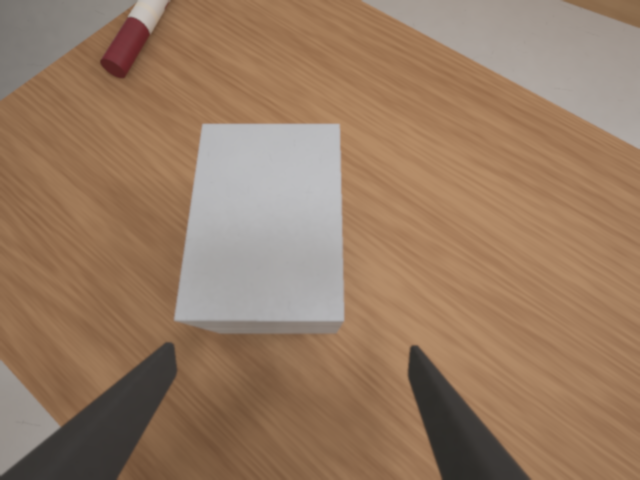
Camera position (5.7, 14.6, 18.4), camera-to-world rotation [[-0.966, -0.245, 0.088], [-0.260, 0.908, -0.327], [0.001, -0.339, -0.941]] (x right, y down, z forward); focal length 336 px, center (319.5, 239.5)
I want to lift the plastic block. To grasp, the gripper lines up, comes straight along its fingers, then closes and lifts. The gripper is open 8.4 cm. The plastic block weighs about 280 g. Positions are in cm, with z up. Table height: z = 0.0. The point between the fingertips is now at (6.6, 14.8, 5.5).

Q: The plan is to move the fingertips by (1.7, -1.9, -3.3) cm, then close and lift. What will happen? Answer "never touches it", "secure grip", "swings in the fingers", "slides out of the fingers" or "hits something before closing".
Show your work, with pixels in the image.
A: Open fingertips: (187, 307) and (362, 309)
Their height above the table: 2.1 cm
Way in: clear.
The fingers overlap it by 2.8 cm from their tips.
Width at the pads: 6.0 cm
Once gripped, the pads press on it head-on.
Weight: about 280 g
Center of mass: (275, 237)
The pads can hold that.
Answer: secure grip

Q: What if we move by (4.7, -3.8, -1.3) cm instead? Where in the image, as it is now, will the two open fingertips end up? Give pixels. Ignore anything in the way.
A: (124, 241) and (312, 243)
